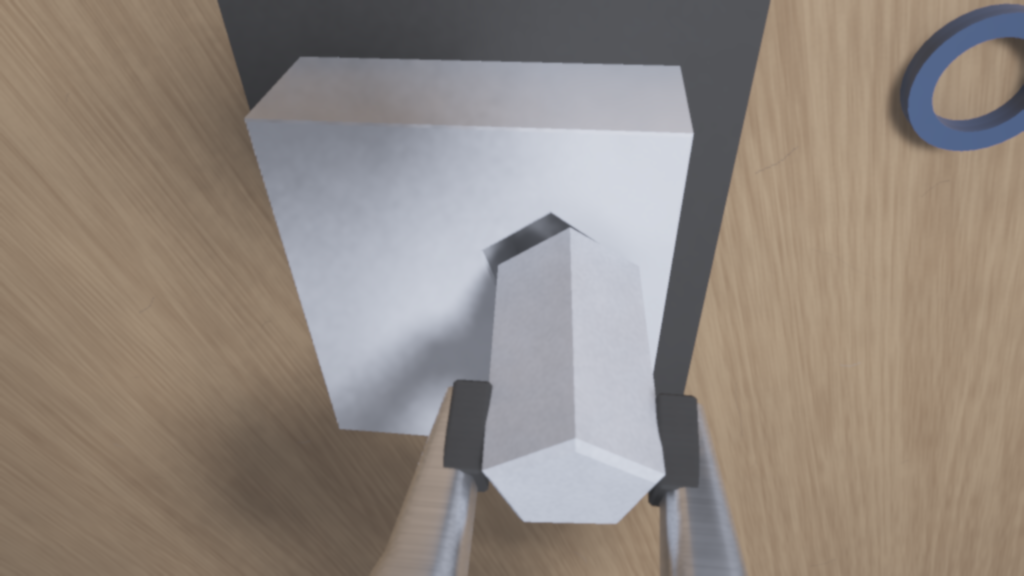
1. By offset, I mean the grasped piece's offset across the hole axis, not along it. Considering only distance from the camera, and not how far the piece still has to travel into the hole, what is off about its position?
It is too close to the camera
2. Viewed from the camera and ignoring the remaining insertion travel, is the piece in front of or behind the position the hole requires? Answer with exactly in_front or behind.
in_front
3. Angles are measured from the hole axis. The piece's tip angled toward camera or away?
toward
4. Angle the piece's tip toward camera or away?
away
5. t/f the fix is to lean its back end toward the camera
true
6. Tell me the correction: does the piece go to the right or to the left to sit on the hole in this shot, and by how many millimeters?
To the left, 4 millimeters
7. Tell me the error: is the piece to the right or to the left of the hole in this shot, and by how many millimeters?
To the right, 4 millimeters
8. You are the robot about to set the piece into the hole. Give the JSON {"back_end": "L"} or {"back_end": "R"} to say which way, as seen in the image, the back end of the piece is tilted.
{"back_end": "R"}
